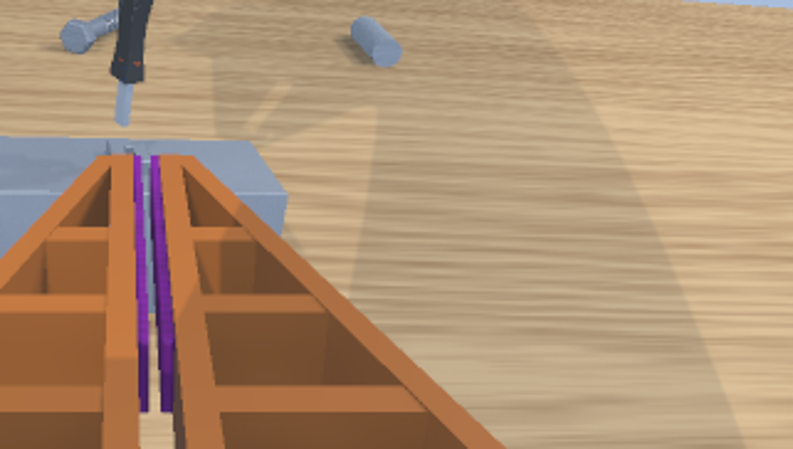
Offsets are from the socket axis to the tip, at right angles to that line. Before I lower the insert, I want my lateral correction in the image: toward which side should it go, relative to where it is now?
The right.
